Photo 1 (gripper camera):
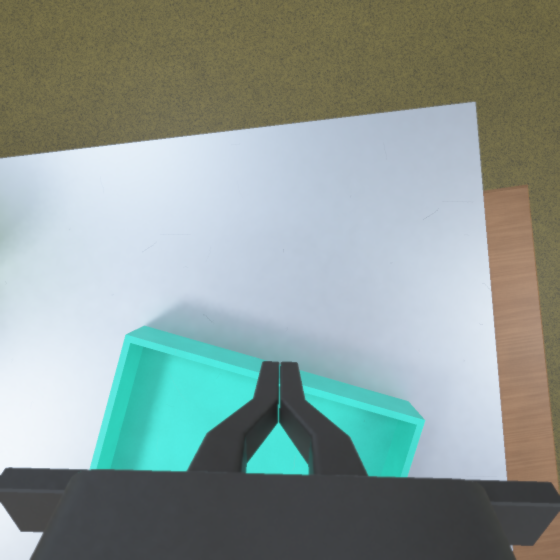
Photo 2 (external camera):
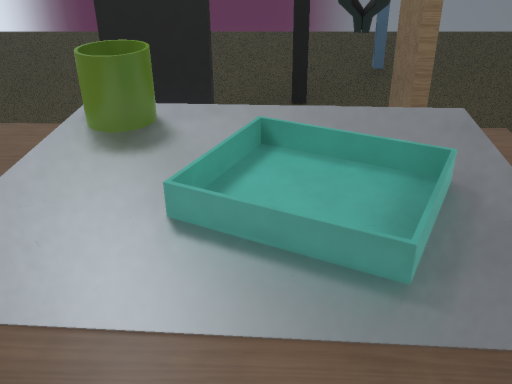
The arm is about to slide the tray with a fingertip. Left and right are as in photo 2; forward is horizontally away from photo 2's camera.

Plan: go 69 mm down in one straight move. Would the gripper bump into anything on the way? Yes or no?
No
